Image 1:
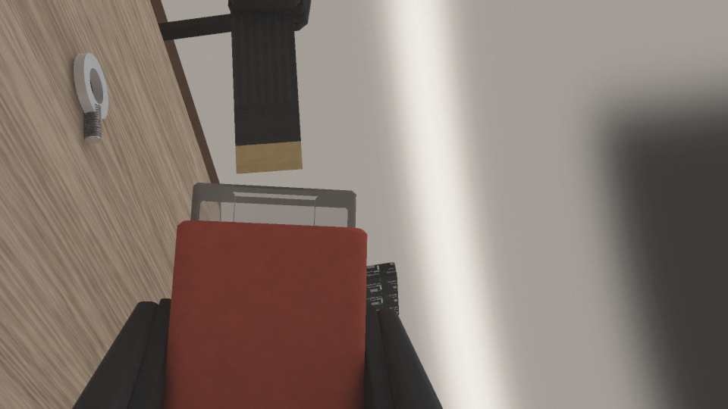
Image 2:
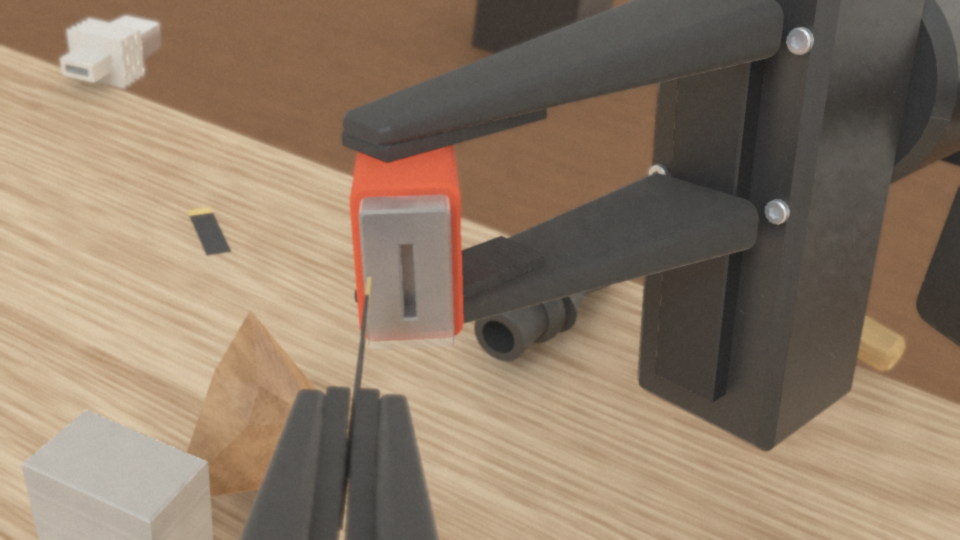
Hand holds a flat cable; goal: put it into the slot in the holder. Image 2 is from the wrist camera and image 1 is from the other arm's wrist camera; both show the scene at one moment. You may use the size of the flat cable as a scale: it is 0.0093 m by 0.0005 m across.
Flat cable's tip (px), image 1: (269, 171)
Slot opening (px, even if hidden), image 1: (275, 196)
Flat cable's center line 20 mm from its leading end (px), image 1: (263, 41)
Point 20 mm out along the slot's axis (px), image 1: (282, 55)
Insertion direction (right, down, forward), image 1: [-0.02, 0.98, -0.22]
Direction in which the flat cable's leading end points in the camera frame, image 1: [0.08, 0.97, -0.23]
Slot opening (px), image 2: (408, 282)
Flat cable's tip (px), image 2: (366, 308)
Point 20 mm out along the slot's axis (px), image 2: (407, 362)
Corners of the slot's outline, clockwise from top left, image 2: (399, 246), (412, 245), (416, 318), (403, 318)
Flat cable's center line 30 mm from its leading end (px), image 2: (345, 477)
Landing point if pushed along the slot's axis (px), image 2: (368, 291)
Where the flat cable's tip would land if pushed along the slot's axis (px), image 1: (267, 204)

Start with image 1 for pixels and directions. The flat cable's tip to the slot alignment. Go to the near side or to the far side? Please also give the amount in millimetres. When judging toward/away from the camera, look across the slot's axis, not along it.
Near side, 5 mm

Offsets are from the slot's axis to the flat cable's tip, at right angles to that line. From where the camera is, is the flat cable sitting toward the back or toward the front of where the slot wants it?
back

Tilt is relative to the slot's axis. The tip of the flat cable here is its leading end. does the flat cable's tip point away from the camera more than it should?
no

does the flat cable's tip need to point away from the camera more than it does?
yes

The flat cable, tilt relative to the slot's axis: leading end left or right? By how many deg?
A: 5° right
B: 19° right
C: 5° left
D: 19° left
A

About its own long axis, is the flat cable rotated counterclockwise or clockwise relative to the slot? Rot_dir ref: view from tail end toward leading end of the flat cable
Clockwise
